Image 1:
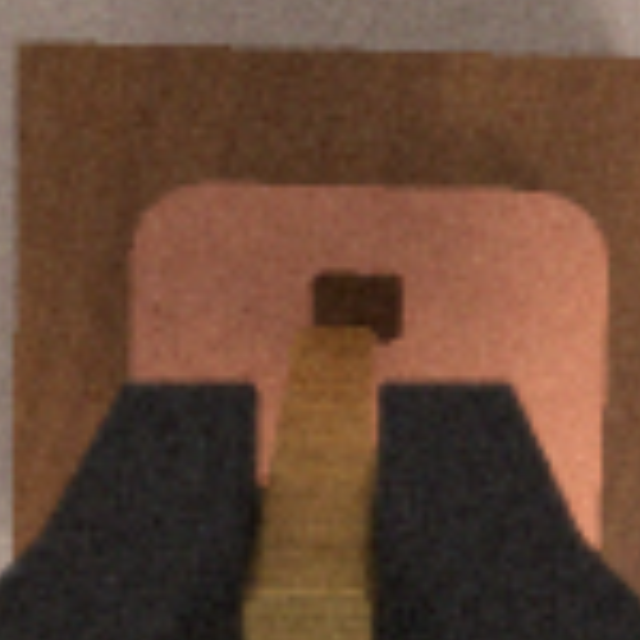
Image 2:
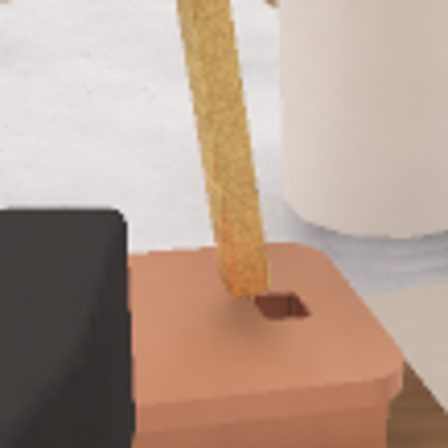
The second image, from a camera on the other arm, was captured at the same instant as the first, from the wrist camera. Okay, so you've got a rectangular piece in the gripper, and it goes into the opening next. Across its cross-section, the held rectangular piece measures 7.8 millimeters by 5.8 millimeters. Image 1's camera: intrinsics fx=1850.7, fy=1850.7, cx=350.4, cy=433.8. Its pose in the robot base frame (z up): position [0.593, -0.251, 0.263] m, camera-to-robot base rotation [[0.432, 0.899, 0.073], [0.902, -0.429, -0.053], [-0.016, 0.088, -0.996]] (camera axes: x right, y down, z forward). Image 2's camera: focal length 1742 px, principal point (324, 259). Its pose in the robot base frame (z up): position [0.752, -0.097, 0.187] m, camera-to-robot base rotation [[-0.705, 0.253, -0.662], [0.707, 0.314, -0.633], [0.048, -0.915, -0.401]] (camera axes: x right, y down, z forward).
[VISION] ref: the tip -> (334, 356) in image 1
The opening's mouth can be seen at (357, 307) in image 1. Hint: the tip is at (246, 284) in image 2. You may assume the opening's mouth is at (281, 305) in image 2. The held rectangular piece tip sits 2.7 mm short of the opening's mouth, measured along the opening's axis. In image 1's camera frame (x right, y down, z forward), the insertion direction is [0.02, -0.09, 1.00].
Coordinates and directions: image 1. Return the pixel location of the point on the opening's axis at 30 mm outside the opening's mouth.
(352, 315)
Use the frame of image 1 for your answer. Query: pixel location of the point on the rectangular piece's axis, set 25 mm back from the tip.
(328, 421)
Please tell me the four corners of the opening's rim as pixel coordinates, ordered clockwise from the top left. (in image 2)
(250, 294), (295, 290), (313, 315), (267, 320)
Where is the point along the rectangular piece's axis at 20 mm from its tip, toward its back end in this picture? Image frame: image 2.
(226, 155)
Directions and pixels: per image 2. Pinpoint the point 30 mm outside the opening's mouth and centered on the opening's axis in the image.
(290, 102)
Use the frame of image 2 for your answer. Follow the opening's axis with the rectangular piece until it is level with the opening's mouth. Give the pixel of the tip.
(245, 302)
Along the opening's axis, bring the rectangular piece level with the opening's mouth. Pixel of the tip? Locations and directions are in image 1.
(335, 355)
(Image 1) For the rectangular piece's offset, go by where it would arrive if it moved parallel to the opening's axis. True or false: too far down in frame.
True
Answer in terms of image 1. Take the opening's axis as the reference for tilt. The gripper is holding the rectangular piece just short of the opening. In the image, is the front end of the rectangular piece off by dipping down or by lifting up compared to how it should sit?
up
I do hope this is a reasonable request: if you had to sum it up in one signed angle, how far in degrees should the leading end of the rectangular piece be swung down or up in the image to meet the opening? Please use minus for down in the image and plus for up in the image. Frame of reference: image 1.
-9.9°
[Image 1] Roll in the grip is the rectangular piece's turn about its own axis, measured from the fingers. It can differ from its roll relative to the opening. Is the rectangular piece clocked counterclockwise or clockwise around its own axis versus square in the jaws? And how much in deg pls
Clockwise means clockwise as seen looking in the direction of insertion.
Counterclockwise, 0.1°
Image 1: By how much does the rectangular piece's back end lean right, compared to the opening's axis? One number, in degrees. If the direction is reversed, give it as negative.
0.2
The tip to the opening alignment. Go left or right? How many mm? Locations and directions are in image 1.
Right, 2 mm
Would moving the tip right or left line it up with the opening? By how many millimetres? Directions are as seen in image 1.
Right, 2 mm
